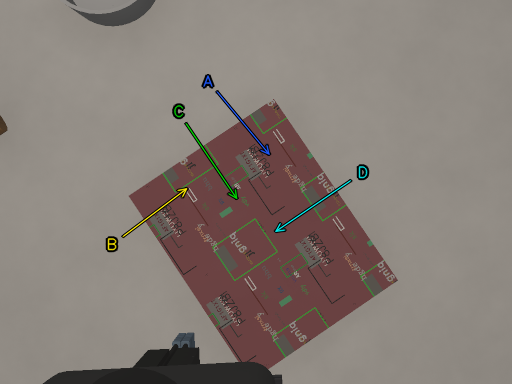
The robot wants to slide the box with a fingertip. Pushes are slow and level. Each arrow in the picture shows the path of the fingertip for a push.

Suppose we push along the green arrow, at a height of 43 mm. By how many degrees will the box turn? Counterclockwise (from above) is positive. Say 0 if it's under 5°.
0
